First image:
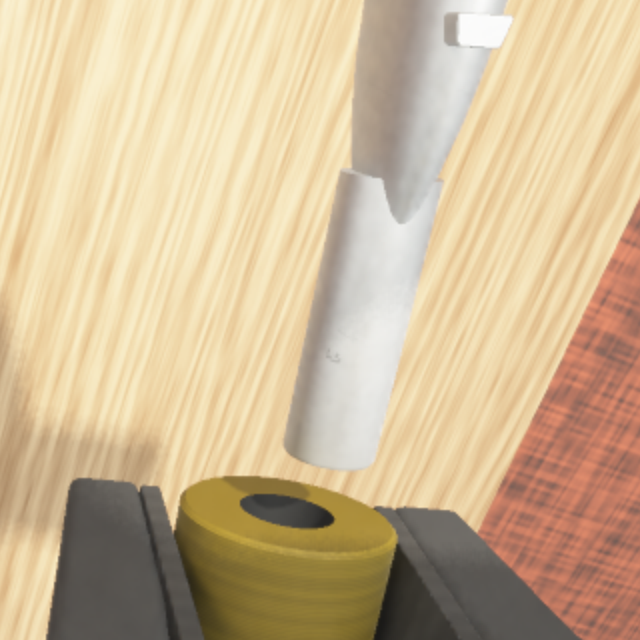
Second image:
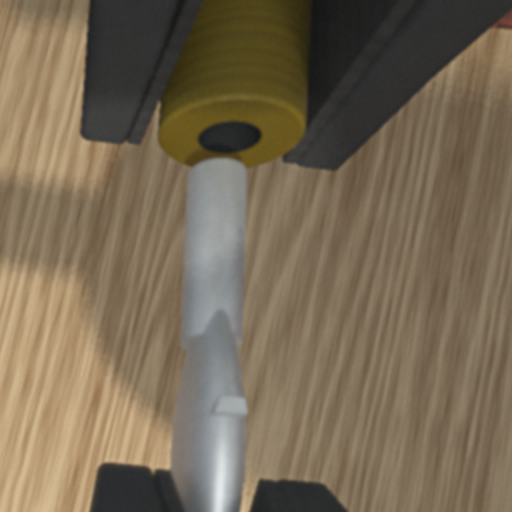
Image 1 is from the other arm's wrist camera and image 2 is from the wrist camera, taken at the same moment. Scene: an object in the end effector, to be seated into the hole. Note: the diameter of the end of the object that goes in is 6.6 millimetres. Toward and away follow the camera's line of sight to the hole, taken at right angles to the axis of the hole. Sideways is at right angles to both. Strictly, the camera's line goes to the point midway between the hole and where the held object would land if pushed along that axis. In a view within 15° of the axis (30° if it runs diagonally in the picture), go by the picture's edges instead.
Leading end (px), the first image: (327,454)
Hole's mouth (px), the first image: (286,510)
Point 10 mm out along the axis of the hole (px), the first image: (311,387)
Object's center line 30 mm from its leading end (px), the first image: (426,20)
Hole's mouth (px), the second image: (229,137)
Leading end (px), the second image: (216,173)
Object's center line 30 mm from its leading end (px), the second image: (207,428)
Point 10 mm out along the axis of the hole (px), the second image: (224,219)
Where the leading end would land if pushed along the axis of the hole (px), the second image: (219,129)
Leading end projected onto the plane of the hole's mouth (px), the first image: (313,519)
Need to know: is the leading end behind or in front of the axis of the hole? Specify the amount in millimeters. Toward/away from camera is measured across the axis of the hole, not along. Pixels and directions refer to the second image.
In front, 1.9 mm
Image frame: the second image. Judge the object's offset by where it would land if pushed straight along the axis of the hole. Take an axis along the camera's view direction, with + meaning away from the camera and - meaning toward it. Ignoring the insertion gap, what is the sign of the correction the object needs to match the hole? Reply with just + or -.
+
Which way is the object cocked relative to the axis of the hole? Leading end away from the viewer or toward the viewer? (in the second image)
Away
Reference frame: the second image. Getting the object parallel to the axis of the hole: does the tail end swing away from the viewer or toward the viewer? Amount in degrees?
Away, 3°
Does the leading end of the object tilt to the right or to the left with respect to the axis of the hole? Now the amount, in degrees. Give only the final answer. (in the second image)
Left, 1°
